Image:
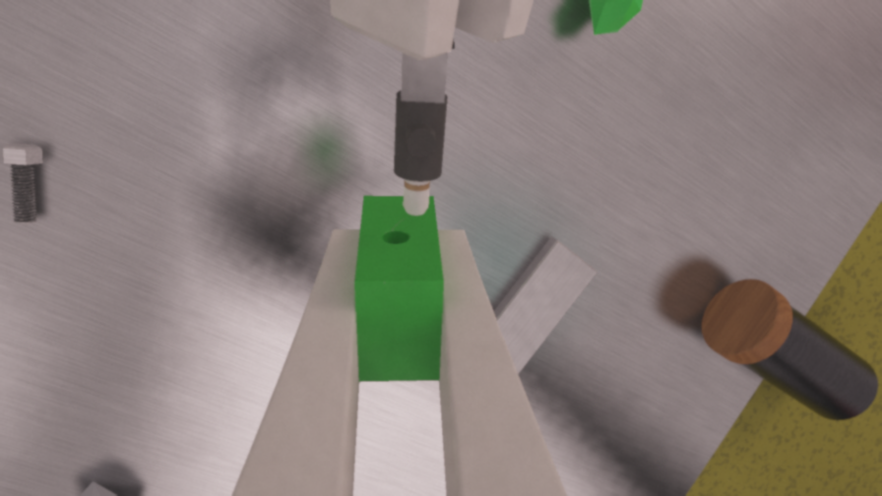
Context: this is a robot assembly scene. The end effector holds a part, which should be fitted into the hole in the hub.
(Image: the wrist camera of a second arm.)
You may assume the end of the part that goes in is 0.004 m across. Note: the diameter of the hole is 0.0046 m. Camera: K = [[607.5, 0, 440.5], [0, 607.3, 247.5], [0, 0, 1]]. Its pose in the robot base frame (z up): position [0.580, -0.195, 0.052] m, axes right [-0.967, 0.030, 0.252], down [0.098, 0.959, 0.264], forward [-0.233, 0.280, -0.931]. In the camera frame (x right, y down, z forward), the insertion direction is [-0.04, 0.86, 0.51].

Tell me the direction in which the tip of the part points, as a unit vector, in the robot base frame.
[0.04, 0.96, -0.26]
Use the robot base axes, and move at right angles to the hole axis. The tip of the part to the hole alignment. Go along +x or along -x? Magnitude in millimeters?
2.5 mm +x
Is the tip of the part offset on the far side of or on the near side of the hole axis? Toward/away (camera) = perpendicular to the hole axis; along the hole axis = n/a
Near side
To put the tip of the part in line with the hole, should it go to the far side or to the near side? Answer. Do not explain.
Far side
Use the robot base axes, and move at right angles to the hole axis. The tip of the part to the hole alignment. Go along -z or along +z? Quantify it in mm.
3.4 mm -z
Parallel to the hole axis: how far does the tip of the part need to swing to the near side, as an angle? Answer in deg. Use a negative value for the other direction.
0
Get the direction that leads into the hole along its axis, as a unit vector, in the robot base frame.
[0.00, 0.97, -0.26]
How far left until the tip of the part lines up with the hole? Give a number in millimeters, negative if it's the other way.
3.2
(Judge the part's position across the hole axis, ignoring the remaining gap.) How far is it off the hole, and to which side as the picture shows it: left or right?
3.2 mm to the right
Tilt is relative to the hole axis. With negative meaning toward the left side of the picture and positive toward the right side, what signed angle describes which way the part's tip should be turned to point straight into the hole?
+2°
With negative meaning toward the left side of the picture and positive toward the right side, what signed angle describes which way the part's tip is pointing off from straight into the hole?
-2°
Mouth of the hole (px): [395, 236]
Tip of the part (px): [415, 211]
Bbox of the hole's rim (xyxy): [382, 230, 409, 243]
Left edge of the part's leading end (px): [406, 210]
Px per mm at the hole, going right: 5.9
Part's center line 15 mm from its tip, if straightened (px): [416, 120]
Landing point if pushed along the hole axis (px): [414, 245]
